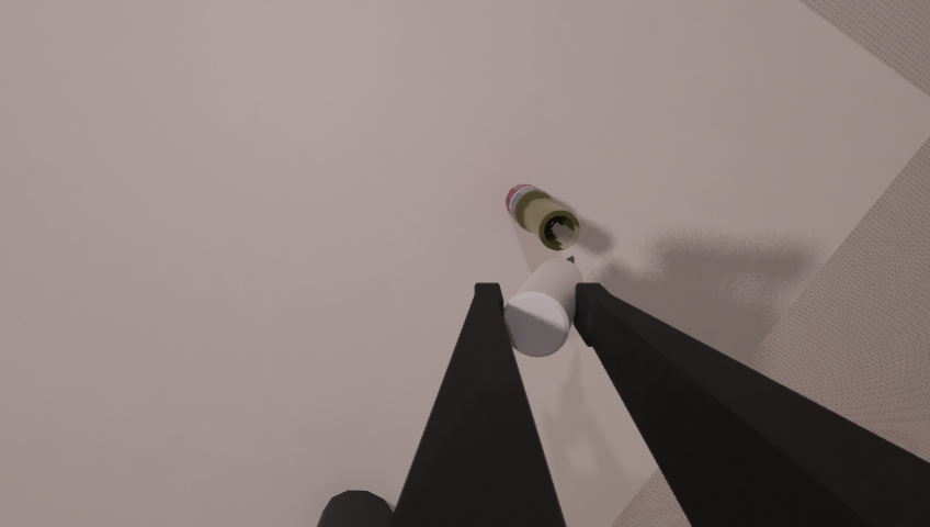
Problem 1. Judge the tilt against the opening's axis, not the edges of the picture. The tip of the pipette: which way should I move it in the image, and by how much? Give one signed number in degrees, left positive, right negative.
20°
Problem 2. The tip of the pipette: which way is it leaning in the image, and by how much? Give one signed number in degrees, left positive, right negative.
-20°
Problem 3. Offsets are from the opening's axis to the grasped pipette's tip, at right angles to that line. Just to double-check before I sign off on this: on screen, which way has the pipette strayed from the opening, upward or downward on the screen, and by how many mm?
Downward, 13.7 mm
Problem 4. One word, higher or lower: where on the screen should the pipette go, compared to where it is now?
higher
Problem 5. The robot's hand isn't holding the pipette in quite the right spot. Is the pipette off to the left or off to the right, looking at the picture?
It's off to the right.
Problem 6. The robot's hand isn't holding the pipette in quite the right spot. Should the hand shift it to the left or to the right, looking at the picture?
It should shift it to the left.
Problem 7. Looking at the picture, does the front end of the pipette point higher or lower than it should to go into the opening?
lower
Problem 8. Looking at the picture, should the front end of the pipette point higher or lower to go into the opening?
higher
